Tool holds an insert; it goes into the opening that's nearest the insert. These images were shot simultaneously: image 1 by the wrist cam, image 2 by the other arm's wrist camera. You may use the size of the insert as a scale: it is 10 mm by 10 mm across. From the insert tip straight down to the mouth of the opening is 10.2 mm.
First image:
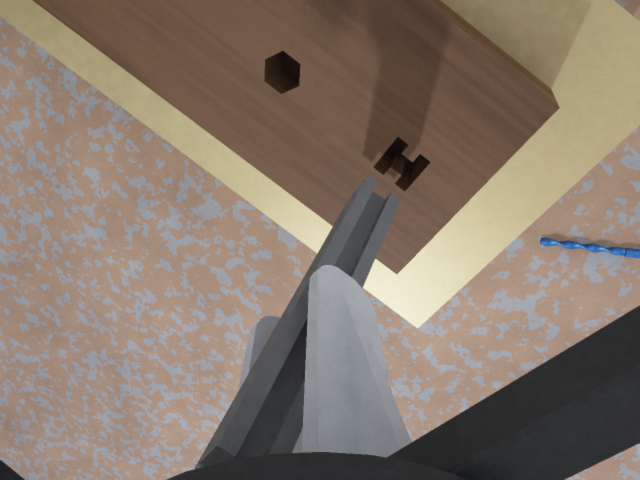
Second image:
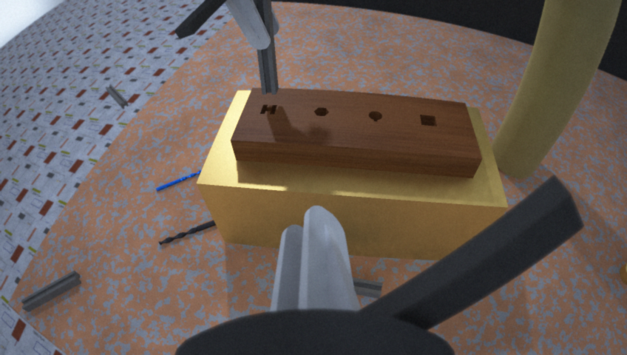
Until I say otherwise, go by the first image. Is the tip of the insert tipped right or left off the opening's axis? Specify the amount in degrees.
right, 1.0°

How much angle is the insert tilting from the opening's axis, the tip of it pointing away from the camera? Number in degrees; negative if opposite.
-9.7

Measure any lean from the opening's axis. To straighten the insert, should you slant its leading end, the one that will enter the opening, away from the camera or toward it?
away

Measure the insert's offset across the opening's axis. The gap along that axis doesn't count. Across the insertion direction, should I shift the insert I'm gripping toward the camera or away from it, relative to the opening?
I should shift it toward the camera.

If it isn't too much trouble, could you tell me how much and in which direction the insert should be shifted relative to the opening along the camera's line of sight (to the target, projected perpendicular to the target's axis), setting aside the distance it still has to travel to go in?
8 mm toward the camera

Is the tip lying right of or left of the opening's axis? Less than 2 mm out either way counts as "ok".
left

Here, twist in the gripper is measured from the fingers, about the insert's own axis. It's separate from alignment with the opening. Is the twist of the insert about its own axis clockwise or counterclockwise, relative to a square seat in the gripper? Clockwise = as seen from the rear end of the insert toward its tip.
counterclockwise

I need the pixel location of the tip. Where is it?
(373, 200)

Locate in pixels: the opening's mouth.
(401, 164)

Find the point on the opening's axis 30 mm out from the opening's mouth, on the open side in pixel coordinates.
(381, 212)

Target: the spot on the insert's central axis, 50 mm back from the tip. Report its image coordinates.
(301, 343)

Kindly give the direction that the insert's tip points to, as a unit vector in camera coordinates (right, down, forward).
[0.33, -0.57, 0.75]

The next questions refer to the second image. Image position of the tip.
(270, 91)

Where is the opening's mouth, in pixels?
(268, 109)

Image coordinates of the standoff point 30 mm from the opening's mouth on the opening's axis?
(263, 74)

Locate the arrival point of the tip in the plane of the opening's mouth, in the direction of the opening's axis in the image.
(272, 102)

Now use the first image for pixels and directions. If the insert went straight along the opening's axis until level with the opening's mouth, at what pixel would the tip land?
(380, 185)

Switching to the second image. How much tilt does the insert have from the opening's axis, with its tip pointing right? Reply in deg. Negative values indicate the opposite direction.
-1.5
